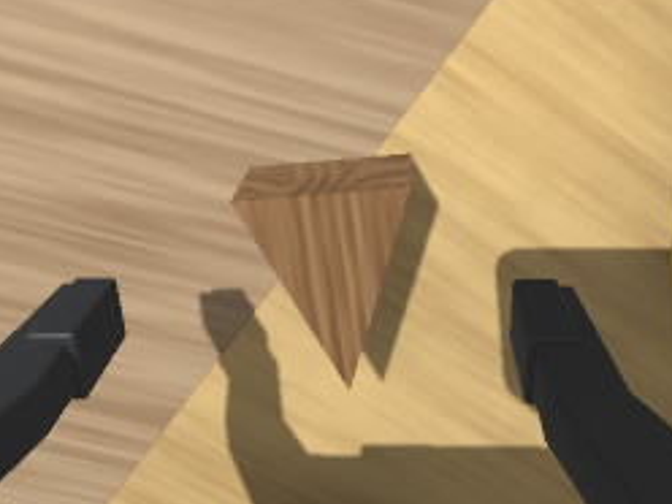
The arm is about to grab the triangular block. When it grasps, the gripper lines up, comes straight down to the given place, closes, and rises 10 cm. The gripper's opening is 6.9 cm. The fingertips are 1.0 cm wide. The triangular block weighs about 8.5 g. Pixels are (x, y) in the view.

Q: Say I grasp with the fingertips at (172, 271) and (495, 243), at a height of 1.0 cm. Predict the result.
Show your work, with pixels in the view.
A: Way in: clear.
The fingers overlap it by 0.7 cm from their tips.
Width at the pads: 2.5 cm
Once gripped, the pads press on it about 20° from head-on.
Weight: about 8.5 g
Center of mass: (334, 243), 0.2 cm horizontally from the middle of where it's gripped
The pads can hold that.
Answer: It's held firmly, and lifts cleanly.
